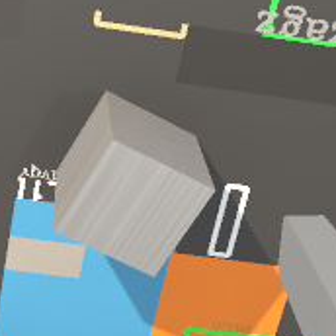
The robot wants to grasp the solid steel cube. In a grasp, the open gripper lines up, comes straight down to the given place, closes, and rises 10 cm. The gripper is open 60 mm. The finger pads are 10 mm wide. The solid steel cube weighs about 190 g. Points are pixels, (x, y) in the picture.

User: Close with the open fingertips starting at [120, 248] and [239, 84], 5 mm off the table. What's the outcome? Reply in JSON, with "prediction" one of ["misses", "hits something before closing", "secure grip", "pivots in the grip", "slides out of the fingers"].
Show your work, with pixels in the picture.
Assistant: Way in: clear.
The fingers overlap it by 24 mm from their tips.
Width at the pads: 29 mm
Once gripped, the pads press on it head-on.
Weight: about 190 g
Center of mass: [129, 180], 13 mm horizontally from the middle of where it's gripped
The pads can hold that.
Answer: {"prediction": "secure grip"}
